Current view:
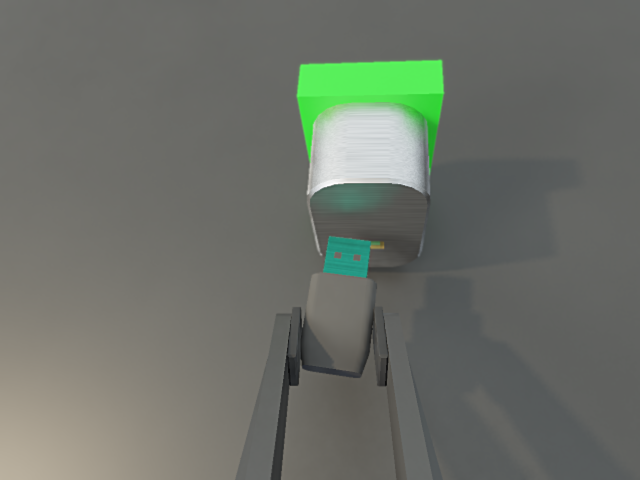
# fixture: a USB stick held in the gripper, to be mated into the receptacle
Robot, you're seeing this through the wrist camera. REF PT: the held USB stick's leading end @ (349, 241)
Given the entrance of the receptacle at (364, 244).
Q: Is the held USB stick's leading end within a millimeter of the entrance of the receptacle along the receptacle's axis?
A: No
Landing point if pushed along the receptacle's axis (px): (350, 224)
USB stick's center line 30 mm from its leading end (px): (335, 344)
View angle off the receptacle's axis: 63 deg
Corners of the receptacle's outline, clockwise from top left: (344, 241), (384, 241), (384, 248), (344, 248)
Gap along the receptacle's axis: 5.7 mm
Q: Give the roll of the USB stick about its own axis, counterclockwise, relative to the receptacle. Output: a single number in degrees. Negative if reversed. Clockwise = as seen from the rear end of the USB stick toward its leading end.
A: -4
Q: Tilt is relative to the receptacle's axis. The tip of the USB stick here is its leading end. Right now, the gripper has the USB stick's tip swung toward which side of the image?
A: Right
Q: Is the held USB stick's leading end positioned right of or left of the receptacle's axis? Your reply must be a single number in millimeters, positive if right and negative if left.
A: -4.3
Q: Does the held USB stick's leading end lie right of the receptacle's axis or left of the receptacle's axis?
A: Left
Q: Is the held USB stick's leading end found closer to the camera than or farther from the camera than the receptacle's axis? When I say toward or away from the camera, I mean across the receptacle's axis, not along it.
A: Closer
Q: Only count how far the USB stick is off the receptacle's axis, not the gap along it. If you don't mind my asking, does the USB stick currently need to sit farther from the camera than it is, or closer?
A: farther
